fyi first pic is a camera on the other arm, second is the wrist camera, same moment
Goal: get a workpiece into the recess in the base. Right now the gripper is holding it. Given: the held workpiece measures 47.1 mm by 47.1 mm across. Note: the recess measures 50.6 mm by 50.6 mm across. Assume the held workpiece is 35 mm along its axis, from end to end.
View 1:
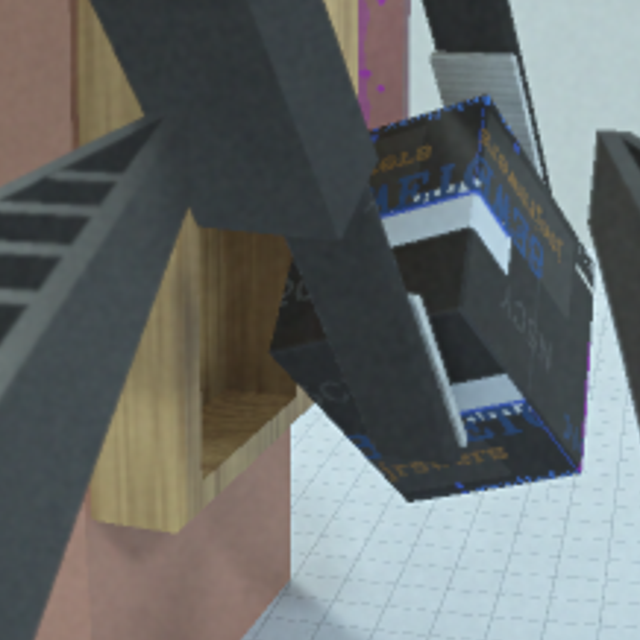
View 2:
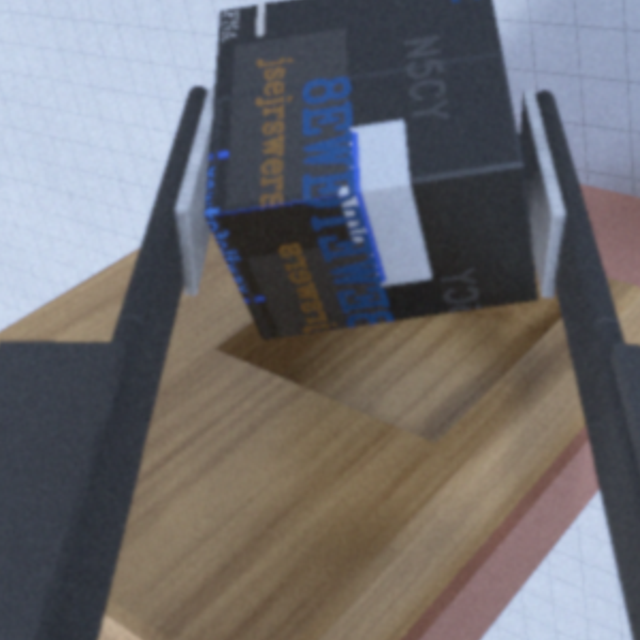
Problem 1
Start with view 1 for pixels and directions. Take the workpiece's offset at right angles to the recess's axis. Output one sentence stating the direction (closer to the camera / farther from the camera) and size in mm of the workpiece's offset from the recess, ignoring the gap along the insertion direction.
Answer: The workpiece is 3.6 mm farther from the camera.

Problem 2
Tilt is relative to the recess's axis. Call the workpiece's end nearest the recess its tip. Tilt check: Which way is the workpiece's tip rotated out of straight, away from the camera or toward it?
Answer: The tip is rotated 14° away from the camera.
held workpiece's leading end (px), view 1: (361, 325)
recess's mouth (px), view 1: (252, 303)
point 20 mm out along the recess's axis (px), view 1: (359, 312)
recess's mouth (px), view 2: (404, 318)
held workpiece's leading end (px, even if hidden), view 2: (392, 216)
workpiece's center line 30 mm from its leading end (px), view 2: (361, 98)
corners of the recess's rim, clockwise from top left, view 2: (214, 349), (382, 226), (590, 288), (435, 443)
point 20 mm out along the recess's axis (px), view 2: (393, 226)
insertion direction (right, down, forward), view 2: [0.10, 0.87, 0.48]
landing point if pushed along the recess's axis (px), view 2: (402, 305)
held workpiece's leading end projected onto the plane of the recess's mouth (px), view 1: (258, 316)

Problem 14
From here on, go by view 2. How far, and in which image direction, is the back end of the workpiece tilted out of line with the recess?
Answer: 5° to the left

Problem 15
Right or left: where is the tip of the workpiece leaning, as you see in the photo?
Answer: right
